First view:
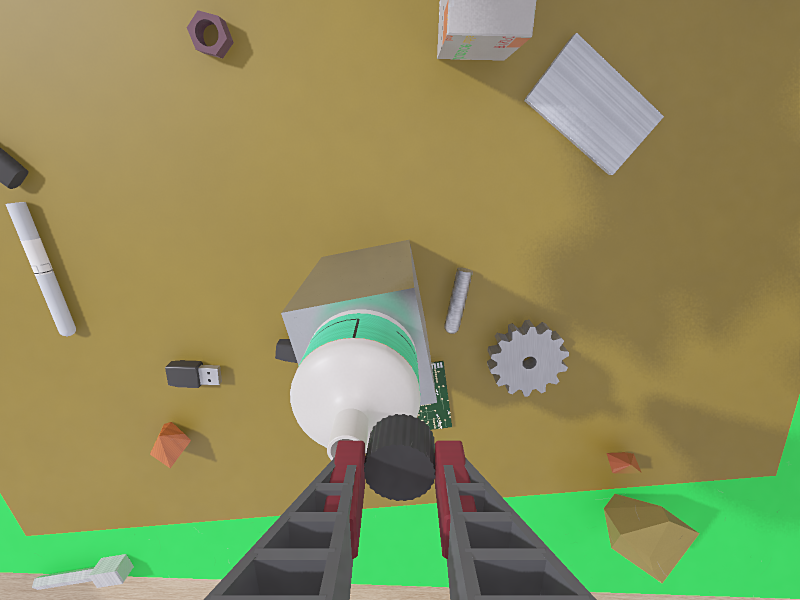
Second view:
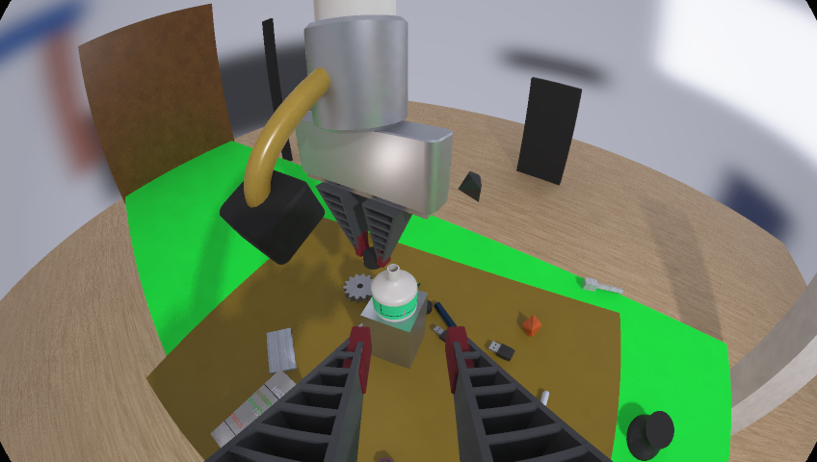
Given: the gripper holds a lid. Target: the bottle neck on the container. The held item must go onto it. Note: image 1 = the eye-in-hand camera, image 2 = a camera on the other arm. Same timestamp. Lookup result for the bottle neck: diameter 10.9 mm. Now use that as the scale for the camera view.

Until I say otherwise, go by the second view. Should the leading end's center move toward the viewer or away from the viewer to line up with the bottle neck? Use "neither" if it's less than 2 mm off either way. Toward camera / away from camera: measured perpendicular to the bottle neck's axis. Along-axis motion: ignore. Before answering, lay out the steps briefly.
The second view: leading end at (373, 262), bottle neck at (393, 268)
The first view: leading end at (401, 441), bottle neck at (346, 451)
Let g be the gap along the axis, d the offset away from the second view's camera, and s the offset to the right in the second view
s ≈ -16.7 mm
In the second view it looks 5.7 mm out along the axis: 0.7 g + 0.71 d + 0.03 s = 5.7
In the first view it looks 13.8 mm across the axis (right is positive): 0.78 d - 0.63 s = 13.8
Solving: g = 4.6 mm, d = 4.2 mm
So: toward
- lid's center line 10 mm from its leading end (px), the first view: (399, 469)
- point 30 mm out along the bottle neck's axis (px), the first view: (328, 553)
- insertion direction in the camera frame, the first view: [0.00, -0.35, 0.94]
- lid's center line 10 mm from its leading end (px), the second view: (373, 254)
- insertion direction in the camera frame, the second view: [0.00, 0.79, 0.62]
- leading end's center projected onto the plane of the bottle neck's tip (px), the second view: (373, 266)
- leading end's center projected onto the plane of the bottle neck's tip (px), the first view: (401, 429)
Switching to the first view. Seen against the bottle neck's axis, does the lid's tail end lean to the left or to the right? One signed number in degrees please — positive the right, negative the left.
-4
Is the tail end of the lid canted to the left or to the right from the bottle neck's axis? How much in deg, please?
left, 4 degrees
